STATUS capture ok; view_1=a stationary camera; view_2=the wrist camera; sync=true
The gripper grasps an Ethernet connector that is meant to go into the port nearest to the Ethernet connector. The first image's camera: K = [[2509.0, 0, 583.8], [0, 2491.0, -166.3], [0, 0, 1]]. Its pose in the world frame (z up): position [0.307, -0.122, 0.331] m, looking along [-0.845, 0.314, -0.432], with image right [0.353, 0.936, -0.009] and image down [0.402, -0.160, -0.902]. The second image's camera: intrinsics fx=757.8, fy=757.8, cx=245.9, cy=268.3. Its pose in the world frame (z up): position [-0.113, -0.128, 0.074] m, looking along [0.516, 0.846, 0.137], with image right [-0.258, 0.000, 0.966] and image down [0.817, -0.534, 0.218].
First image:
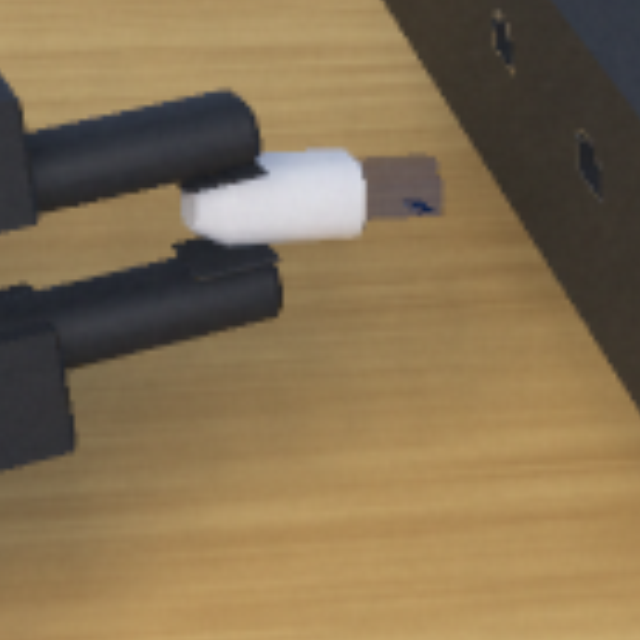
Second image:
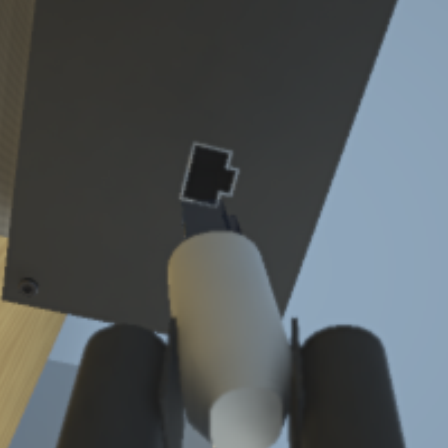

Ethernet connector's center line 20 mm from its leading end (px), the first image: (323, 194)
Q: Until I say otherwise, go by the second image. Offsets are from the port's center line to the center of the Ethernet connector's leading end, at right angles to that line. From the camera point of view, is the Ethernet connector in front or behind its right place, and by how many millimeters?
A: In front, 3.4 mm
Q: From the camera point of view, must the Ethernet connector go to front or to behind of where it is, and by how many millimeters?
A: To behind, 3.4 mm
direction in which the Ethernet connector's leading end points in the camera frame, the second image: [-0.16, -0.56, 0.81]
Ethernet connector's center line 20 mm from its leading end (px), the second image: (219, 302)
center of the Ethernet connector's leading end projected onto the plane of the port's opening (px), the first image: (581, 156)
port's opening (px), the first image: (588, 166)
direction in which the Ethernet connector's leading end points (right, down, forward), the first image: [0.92, 0.00, 0.38]
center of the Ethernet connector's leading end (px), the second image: (203, 230)
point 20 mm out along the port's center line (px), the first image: (482, 189)
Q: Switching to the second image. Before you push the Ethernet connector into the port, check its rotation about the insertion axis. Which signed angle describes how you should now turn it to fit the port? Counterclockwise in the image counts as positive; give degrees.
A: -15°
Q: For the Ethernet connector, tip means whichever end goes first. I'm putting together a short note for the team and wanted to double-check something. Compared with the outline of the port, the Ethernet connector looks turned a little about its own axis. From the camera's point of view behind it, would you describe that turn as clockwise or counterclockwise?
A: Counterclockwise
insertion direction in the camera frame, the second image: [0.00, -0.53, 0.85]
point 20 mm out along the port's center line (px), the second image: (200, 224)
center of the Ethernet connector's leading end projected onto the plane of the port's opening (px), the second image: (210, 160)
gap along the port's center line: 28.1 mm
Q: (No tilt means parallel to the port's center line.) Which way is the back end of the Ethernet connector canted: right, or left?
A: It's canted right.
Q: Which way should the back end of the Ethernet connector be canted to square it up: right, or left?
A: It should be canted left.
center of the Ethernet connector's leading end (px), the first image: (432, 187)
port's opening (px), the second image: (205, 175)
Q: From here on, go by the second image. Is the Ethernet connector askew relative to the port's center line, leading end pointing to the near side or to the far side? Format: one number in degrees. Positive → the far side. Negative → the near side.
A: -1
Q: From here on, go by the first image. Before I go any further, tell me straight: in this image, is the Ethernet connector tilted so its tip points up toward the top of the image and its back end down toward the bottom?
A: No
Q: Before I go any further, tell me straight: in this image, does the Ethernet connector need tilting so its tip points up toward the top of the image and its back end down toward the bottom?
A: Yes
